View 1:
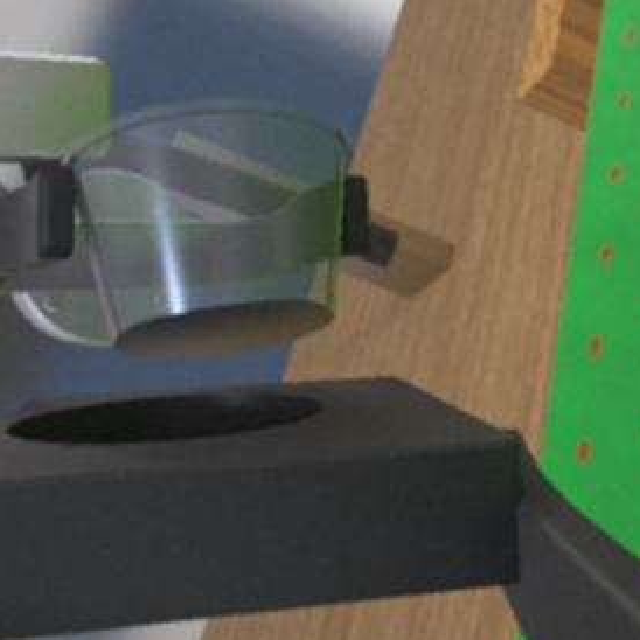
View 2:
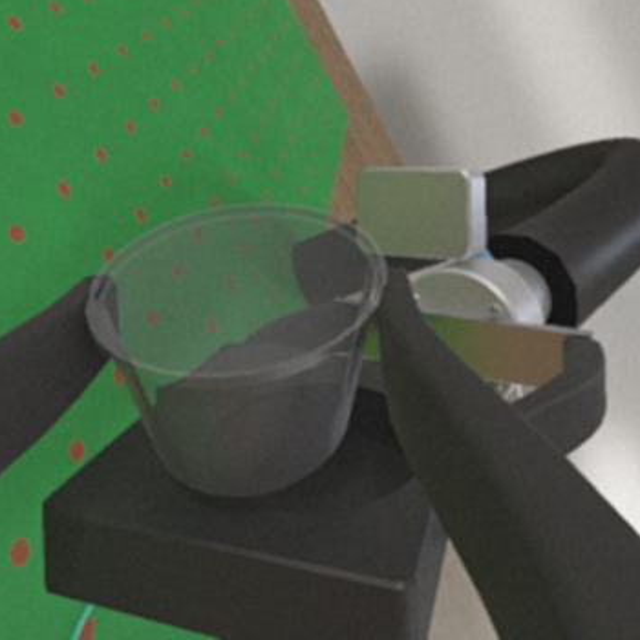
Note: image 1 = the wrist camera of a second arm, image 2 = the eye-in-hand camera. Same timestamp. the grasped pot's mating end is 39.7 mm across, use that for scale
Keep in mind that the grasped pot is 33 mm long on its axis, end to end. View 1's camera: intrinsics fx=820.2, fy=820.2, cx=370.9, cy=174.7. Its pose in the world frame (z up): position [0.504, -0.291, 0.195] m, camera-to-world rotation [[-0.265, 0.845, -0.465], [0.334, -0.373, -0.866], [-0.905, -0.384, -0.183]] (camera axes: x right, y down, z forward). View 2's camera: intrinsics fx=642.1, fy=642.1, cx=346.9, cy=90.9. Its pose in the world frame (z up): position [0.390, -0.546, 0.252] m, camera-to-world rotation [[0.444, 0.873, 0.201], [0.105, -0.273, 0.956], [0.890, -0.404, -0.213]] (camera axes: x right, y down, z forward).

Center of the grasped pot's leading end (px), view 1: (227, 332)
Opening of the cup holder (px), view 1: (172, 414)
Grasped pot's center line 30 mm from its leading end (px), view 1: (213, 180)
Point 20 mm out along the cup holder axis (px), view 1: (171, 289)
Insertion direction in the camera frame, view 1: [0.04, 0.99, -0.13]
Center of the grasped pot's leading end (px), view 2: (253, 409)
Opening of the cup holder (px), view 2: (317, 437)
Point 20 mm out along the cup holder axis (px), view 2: (316, 348)
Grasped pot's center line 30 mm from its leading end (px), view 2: (242, 285)
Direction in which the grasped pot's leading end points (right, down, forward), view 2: [0.03, 0.95, 0.31]
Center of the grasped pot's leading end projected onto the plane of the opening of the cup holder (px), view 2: (254, 466)
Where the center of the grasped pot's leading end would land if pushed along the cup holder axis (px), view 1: (228, 399)
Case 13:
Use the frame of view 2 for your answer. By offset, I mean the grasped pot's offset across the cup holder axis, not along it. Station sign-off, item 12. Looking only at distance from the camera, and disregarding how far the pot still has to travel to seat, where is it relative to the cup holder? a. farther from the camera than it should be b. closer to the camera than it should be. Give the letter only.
b
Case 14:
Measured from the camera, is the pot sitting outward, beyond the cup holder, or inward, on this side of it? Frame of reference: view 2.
Inward
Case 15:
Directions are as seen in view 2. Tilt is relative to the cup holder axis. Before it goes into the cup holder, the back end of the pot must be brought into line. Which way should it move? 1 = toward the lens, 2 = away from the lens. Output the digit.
2
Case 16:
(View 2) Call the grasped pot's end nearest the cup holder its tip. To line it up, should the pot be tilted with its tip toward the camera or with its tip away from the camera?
Tilt it 16.0° with its tip toward the camera.
